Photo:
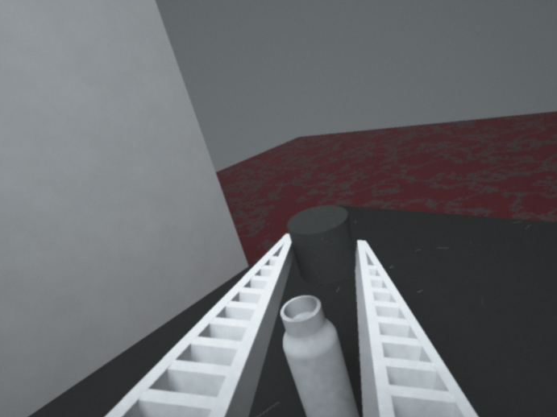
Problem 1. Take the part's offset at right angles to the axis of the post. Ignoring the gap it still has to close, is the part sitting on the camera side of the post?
Yes
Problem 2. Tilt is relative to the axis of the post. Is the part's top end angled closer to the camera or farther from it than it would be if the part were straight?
It's angled closer to the camera.
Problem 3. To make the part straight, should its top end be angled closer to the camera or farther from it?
It should be angled farther from the camera.
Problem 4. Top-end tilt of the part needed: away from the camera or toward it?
The top end needs tilting 3° away from the camera.
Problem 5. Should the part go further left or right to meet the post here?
left
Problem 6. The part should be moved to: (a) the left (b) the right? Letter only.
a
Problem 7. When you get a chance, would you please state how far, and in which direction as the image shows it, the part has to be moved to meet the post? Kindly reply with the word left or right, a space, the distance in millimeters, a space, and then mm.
left 16.9 mm
